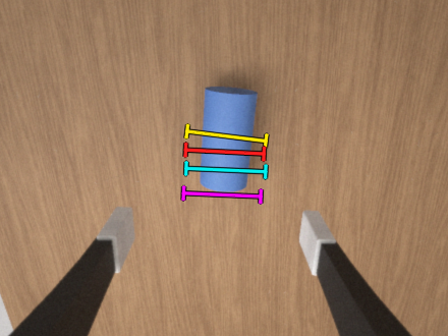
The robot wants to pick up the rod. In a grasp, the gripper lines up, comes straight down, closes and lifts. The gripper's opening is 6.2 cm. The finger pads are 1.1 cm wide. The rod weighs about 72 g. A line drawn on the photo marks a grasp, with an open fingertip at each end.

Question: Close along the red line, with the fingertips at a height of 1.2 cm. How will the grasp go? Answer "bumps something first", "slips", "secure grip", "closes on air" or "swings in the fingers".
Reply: secure grip
